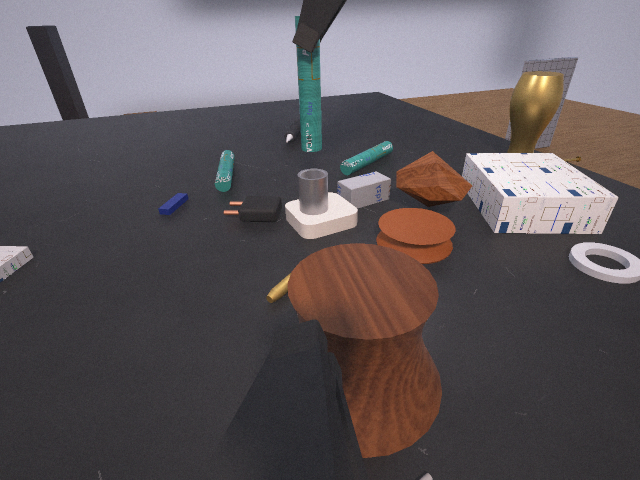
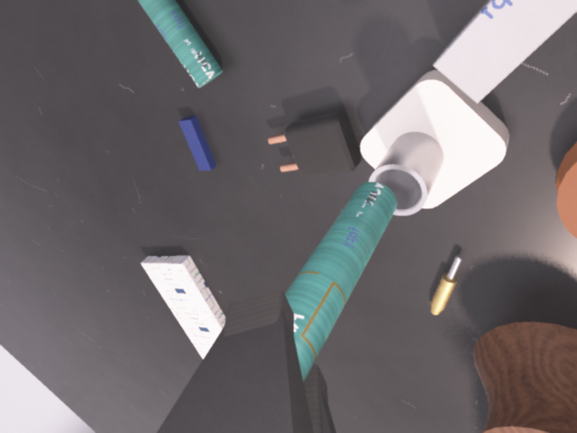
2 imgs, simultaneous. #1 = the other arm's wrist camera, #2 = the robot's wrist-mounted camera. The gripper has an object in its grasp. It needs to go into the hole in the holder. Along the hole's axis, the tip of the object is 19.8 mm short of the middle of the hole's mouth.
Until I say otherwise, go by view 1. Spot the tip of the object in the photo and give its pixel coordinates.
[311, 148]
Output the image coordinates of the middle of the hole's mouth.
[312, 174]
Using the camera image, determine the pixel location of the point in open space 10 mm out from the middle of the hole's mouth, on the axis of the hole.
[312, 162]
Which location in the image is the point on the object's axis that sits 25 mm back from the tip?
[310, 118]
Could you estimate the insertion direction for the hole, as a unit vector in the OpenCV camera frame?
[0.03, 0.84, 0.54]
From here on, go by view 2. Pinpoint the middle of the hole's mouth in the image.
[396, 190]
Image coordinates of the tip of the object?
[375, 200]
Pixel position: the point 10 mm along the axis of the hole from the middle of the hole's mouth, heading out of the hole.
[389, 203]
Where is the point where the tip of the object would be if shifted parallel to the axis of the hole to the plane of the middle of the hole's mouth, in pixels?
[390, 176]
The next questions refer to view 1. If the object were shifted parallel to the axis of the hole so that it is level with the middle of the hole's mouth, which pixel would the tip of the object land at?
[312, 170]
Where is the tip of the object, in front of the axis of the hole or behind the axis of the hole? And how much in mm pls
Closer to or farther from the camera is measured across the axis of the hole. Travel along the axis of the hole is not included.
Behind, 8 mm
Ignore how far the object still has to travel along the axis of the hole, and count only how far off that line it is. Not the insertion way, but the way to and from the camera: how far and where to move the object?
8 mm closer to the camera
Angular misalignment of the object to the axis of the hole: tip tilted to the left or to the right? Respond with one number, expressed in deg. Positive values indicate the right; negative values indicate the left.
0
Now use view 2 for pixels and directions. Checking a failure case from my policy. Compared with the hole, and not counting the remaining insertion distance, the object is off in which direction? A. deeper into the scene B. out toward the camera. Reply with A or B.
B
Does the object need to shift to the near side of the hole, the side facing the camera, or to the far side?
far
